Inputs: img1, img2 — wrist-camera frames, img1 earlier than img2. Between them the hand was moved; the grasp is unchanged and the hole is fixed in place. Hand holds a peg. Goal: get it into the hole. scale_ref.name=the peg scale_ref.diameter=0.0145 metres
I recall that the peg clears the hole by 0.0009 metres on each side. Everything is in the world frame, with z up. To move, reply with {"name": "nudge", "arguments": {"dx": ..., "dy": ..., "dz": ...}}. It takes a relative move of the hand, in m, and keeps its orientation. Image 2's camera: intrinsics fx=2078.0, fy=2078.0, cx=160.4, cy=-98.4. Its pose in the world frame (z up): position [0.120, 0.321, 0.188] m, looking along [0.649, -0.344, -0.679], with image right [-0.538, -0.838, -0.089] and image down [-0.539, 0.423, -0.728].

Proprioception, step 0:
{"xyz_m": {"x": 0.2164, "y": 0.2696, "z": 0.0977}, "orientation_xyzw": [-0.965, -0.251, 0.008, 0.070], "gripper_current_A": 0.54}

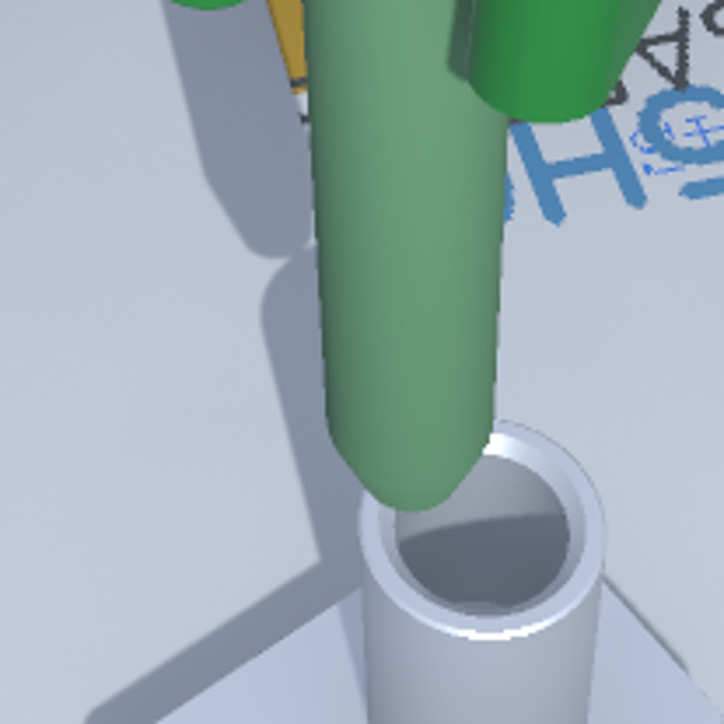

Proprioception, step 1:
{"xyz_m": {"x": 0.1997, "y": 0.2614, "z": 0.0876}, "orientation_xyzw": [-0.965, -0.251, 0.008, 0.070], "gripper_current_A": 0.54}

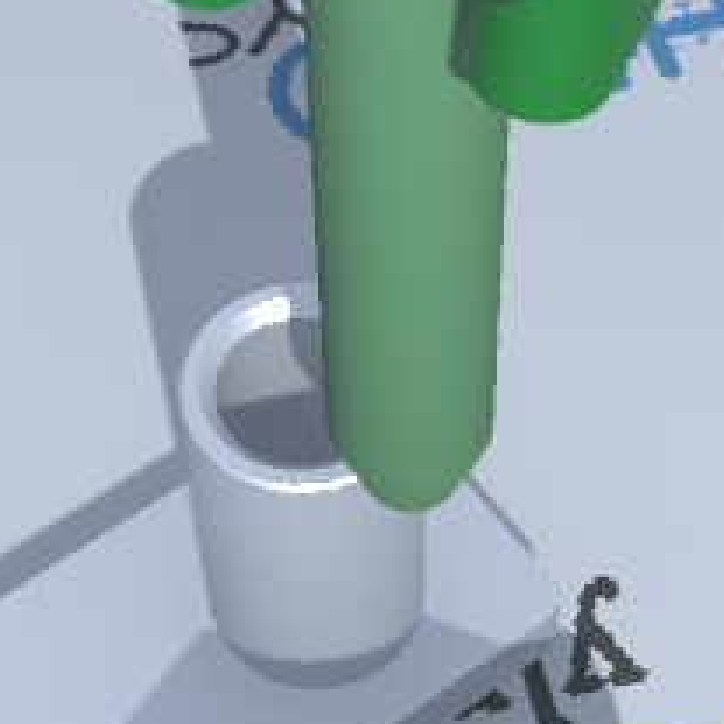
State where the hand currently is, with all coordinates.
{"x": 0.1997, "y": 0.2614, "z": 0.0876}

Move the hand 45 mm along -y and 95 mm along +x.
{"name": "nudge", "arguments": {"dx": 0.0950, "dy": -0.0450, "dz": 0.0000}}
